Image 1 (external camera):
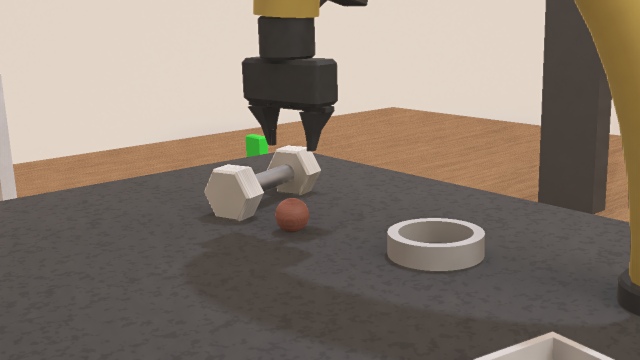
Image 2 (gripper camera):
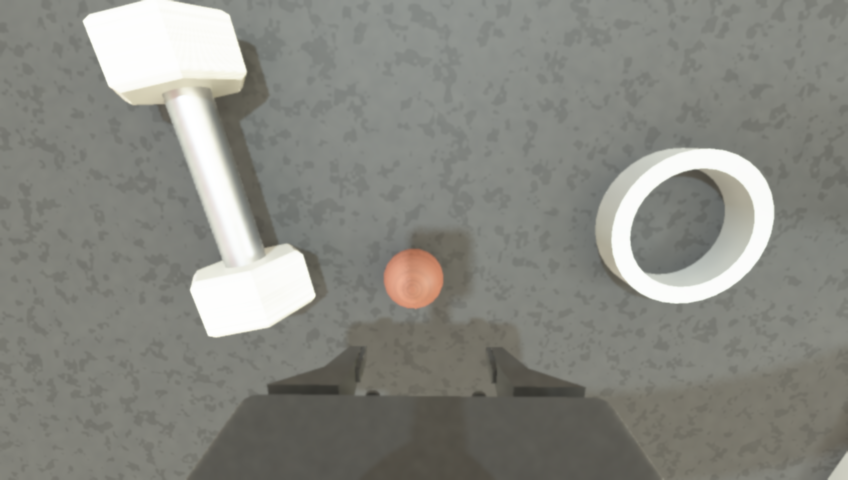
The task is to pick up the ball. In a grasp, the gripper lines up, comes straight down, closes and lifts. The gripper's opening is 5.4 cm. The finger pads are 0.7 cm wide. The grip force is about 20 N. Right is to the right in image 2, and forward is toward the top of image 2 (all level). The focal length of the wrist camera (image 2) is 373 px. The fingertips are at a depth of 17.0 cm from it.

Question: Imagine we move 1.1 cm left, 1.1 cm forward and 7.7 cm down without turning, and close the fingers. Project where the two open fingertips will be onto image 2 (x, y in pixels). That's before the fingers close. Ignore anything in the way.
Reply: (367, 270) and (450, 271)

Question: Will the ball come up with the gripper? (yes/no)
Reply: yes

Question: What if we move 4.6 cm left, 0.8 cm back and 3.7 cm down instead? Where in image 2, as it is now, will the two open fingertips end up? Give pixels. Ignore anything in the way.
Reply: (295, 328) and (392, 329)

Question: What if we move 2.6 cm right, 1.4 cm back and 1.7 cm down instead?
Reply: (424, 359) and (530, 359)

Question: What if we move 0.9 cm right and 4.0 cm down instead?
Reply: (394, 313) and (491, 313)

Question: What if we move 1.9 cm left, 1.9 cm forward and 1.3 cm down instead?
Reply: (330, 302) and (443, 303)

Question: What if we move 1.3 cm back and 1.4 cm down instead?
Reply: (373, 359) and (480, 360)

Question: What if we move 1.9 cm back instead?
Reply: (368, 388) and (483, 389)

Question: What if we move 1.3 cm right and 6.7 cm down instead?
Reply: (403, 293) and (489, 293)
